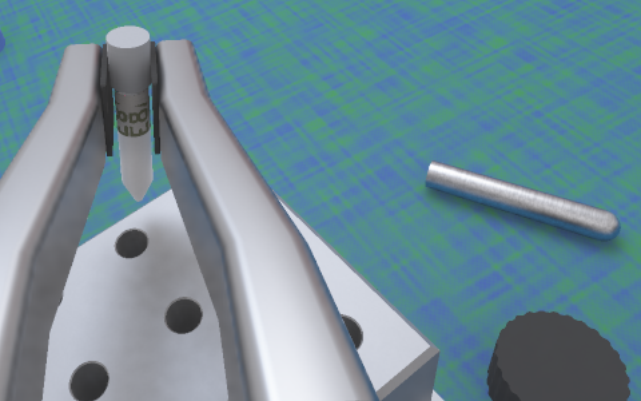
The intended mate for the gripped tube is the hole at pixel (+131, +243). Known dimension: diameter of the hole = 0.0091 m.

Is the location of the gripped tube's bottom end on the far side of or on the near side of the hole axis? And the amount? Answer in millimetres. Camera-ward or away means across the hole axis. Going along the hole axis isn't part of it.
Far side, 7.2 mm
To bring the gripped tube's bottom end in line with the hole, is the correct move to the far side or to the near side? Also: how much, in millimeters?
Near side, 7.2 mm
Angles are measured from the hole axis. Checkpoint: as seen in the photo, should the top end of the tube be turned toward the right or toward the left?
left
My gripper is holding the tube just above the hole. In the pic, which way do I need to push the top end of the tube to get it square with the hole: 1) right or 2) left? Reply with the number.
2
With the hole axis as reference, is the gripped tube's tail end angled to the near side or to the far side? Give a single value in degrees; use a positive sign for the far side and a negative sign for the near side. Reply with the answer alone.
4
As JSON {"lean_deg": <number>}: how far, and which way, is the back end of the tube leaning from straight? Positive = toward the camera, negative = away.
{"lean_deg": -4}
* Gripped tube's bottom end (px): [138, 198]
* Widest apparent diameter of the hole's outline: 33 px
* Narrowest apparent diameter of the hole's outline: 26 px
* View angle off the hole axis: 37°
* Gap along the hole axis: 7.8 mm
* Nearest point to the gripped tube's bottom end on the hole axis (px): [125, 226]
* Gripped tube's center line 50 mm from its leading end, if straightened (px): [90, 64]
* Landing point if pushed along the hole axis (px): [144, 215]
